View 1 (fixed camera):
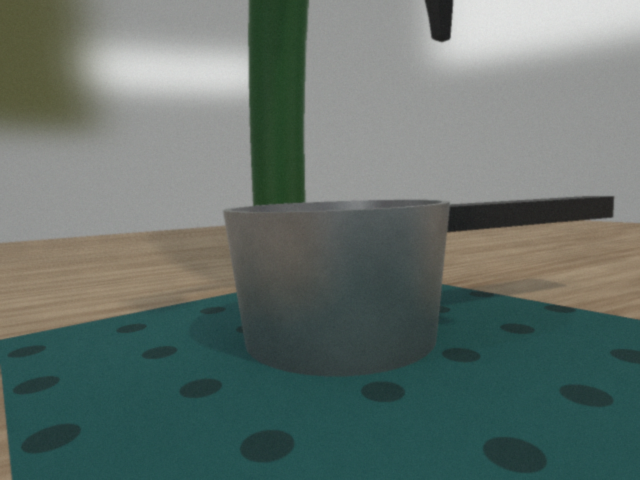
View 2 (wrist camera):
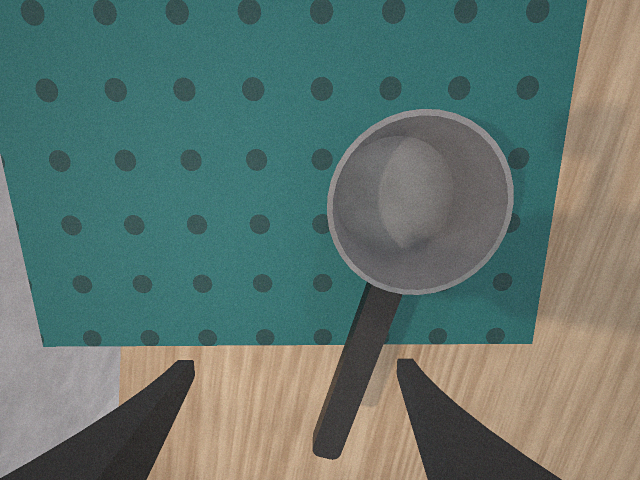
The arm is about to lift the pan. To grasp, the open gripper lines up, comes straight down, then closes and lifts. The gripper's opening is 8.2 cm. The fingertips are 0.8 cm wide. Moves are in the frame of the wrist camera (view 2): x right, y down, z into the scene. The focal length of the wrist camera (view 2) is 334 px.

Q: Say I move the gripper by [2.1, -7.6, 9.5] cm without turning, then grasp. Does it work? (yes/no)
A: yes

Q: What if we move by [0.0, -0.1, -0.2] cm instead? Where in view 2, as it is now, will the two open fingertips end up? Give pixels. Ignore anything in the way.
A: [192, 366] and [398, 365]

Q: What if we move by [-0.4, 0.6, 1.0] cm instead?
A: [194, 372] and [383, 371]

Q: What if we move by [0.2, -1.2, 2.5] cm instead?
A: [218, 323] and [389, 321]

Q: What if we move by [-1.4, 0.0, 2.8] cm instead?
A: [188, 345] and [355, 344]
